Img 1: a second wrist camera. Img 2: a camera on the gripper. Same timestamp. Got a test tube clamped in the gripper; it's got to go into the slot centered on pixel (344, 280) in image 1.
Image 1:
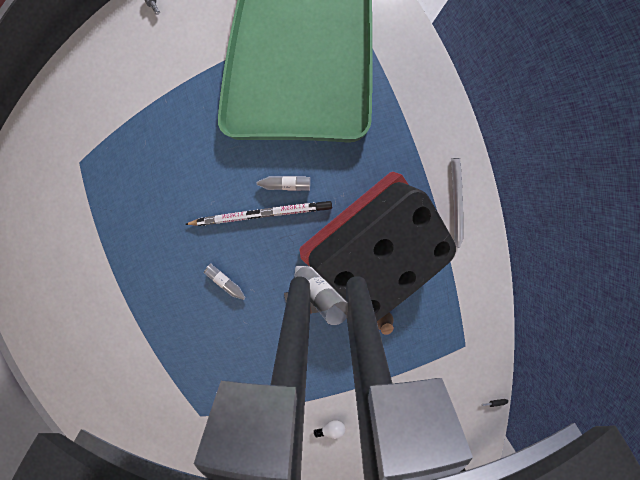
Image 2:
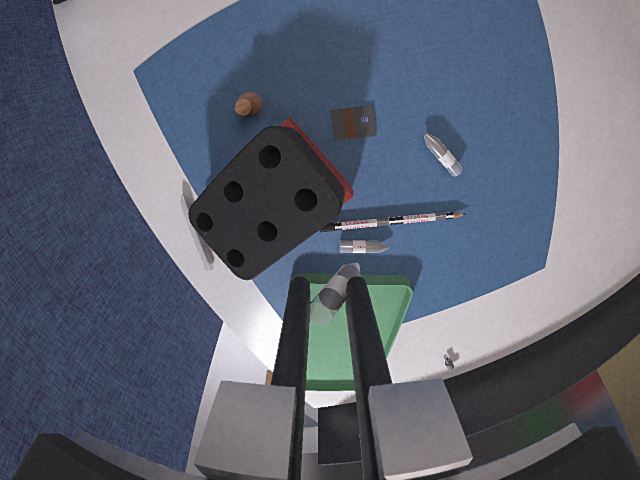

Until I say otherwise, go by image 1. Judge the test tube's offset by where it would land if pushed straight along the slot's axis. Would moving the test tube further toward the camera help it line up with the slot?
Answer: No

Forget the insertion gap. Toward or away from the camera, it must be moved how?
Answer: Away from the camera

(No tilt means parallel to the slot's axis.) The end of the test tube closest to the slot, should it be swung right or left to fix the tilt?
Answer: It should be swung right.

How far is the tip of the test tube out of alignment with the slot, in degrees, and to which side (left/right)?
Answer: 17 degrees, left

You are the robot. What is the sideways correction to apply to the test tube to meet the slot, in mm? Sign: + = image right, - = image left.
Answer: +25.5 mm

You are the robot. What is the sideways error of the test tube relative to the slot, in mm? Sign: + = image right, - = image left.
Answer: -25.5 mm
